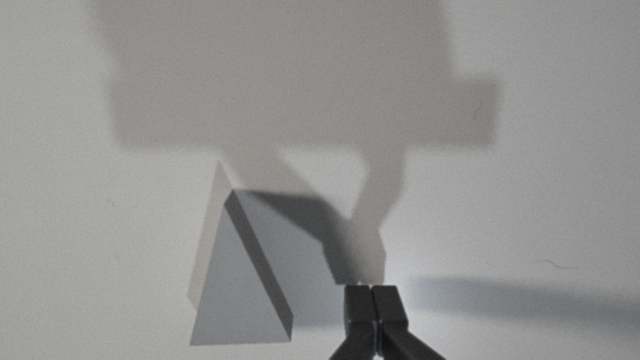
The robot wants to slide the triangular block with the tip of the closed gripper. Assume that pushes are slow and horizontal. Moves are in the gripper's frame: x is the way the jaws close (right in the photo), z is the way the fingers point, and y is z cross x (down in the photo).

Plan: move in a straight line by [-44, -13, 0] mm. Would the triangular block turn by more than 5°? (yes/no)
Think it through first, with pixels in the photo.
The push goes from [369, 301] to [240, 267].
In the photo, it goes mostly left.
The center of mass is at [239, 288]. Projected to the push's height, it's at [237, 293].
The push's line passes above the center of mass.
Pushing left, above the center of mass, turns it counterclockwise.
Answer: yes

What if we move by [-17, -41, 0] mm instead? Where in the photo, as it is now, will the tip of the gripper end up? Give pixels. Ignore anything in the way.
[321, 189]
